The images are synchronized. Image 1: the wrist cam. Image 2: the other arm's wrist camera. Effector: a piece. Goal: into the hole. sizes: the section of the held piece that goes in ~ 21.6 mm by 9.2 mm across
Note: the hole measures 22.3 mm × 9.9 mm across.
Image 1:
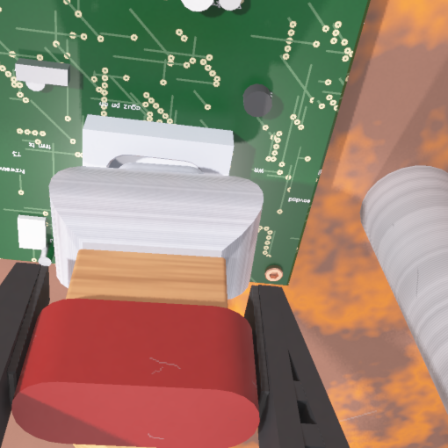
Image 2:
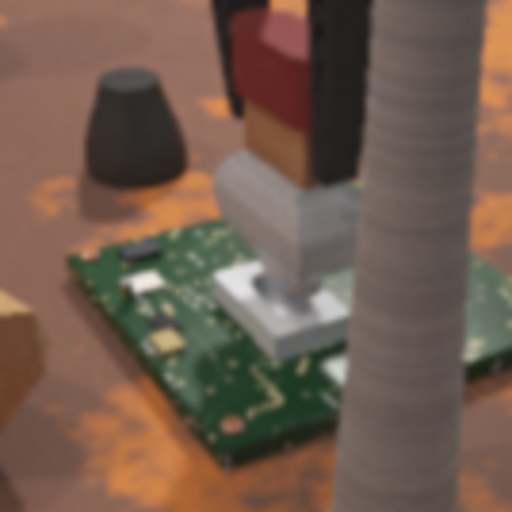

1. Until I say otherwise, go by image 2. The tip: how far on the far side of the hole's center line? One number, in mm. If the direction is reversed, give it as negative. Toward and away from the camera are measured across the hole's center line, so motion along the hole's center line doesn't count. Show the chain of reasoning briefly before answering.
Image 2: tip at (291, 278), hole at (280, 293)
Image 1: tip at (161, 180), hole at (155, 177)
Let g be the gap along the axis, d the offset away from image 2's camera, and s the offset to the right in image 2
s ≈ 2.7 mm
In image 2 it looks 3.7 mm out along the axis: 0.85 g + 0.52 d = 3.7
In image 1 it looks 1.4 mm across the axis (right is positive): -0.89 d + 0.46 s = 1.4
Solving: g = 4.5 mm, d = -0.2 mm
=> -0.2

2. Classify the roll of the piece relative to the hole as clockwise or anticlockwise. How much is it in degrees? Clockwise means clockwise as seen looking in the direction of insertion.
Anticlockwise, 3°

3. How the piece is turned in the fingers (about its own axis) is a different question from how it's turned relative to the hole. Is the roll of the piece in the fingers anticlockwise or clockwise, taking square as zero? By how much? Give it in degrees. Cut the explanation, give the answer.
Anticlockwise, 3°

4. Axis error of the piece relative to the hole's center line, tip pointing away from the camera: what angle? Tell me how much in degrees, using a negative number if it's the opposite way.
0
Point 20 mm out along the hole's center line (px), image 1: (149, 230)
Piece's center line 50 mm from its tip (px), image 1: (143, 355)
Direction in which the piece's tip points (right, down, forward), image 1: [0.00, -0.59, 0.80]
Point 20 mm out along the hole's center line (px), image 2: (280, 222)
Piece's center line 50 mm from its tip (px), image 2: (289, 84)
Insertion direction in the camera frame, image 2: [-0.03, 0.79, 0.61]
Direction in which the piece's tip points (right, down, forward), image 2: [-0.03, 0.79, 0.61]
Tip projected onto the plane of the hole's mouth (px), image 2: (291, 293)
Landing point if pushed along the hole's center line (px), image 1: (162, 170)

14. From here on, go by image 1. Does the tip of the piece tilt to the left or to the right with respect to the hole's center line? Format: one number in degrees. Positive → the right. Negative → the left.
0

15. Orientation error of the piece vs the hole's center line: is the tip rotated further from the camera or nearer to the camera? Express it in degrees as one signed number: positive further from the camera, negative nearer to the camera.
0
